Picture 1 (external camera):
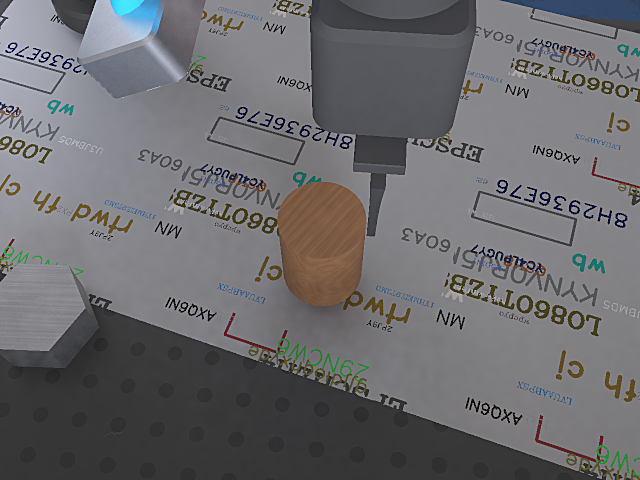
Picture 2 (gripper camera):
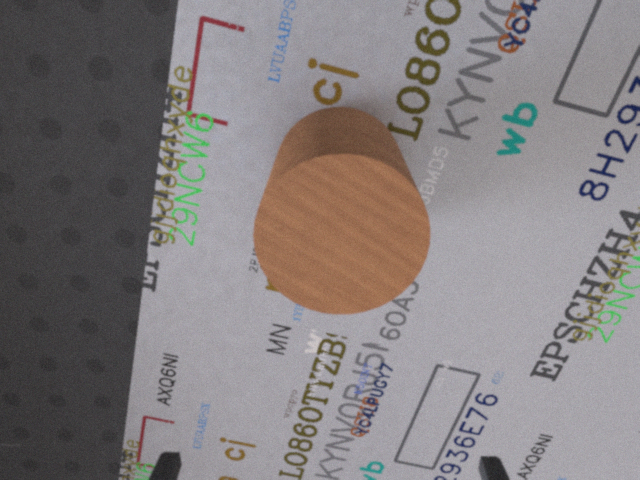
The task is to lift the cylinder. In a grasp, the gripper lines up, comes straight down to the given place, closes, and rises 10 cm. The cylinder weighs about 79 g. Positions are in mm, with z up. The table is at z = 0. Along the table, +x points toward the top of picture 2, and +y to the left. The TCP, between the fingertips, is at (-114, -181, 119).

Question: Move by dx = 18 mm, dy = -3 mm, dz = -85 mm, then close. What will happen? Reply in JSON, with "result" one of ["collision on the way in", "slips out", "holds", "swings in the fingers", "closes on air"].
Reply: {"result": "holds"}
